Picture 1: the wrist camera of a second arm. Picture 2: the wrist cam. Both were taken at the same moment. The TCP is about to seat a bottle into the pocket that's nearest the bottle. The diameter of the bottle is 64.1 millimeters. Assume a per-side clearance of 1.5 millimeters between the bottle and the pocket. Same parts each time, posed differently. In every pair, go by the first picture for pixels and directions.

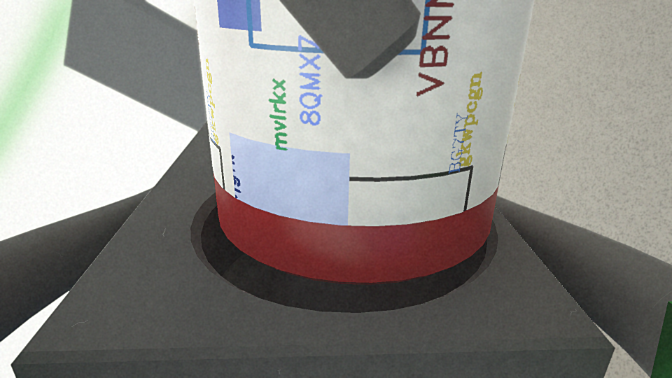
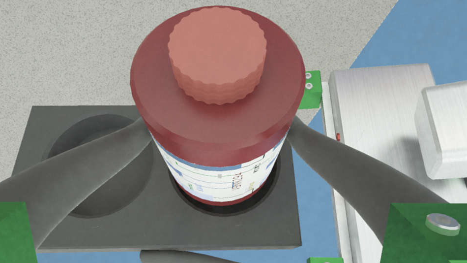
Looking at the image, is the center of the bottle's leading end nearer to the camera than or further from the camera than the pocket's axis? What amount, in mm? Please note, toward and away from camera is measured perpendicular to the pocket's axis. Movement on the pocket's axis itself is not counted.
further, 2 mm
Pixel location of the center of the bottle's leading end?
(353, 209)

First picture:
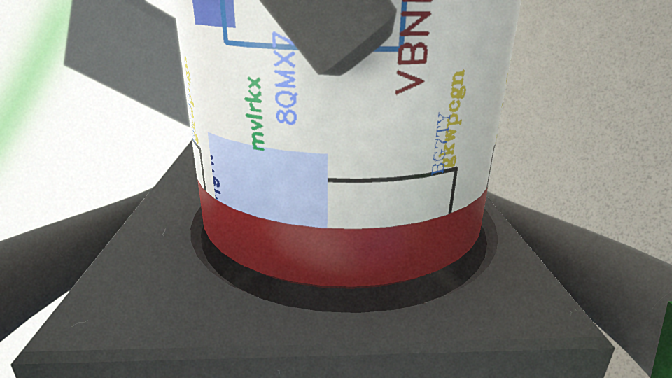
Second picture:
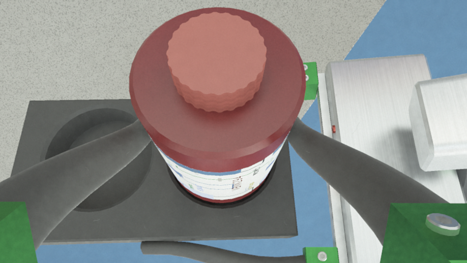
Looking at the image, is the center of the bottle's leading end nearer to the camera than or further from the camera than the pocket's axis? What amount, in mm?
0 mm
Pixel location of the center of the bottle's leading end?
(341, 210)

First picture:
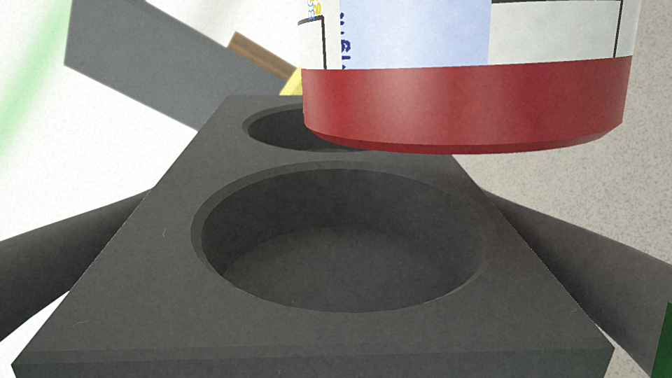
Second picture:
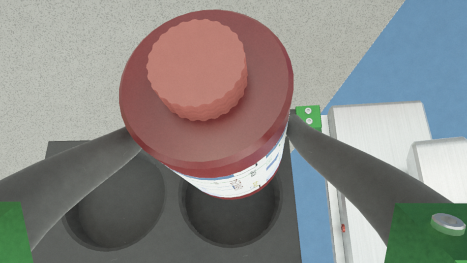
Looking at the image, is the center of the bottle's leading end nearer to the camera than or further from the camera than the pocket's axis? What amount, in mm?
further, 4 mm
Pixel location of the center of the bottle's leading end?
(449, 123)

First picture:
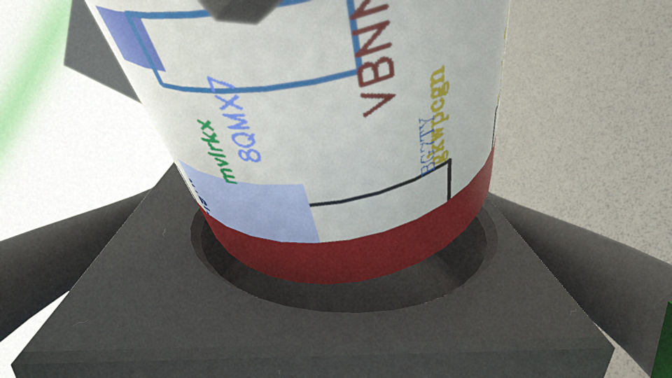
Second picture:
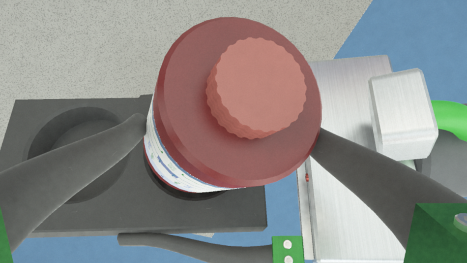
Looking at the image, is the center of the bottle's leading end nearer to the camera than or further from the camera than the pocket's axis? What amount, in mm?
0 mm
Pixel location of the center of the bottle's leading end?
(344, 171)
